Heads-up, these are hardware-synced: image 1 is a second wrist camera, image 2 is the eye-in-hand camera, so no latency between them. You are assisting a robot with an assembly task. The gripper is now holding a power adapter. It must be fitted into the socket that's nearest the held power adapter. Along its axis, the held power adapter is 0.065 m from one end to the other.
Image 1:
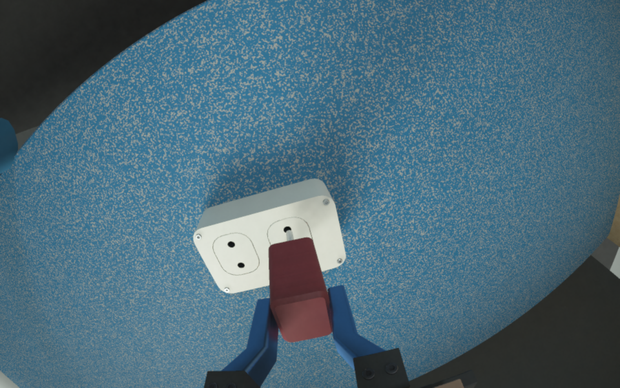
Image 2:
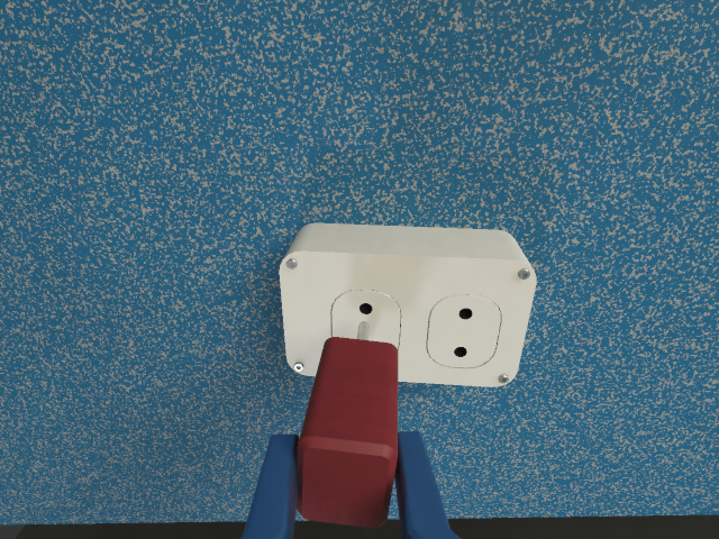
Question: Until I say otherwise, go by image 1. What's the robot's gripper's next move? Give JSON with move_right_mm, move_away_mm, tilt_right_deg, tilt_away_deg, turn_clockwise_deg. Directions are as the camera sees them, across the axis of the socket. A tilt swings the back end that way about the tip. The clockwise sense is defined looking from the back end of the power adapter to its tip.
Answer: {"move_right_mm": -0.3, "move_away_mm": 2.5, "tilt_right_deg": 0, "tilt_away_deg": 0, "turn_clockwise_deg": -4}

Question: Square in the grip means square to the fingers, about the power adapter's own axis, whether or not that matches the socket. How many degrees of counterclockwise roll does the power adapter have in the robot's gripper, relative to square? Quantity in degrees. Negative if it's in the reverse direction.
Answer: -4
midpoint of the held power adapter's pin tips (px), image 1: (292, 244)
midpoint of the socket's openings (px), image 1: (291, 240)
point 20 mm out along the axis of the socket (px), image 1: (293, 258)
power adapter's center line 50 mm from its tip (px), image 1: (300, 299)
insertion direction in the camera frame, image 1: [-0.15, -0.40, 0.91]
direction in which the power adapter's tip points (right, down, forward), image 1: [-0.15, -0.40, 0.91]
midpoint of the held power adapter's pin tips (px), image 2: (362, 344)
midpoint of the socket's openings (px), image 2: (365, 328)
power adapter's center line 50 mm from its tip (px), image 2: (349, 444)
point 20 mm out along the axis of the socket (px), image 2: (361, 358)
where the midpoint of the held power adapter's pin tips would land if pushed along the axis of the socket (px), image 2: (363, 332)
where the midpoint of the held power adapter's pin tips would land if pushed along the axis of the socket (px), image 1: (291, 237)
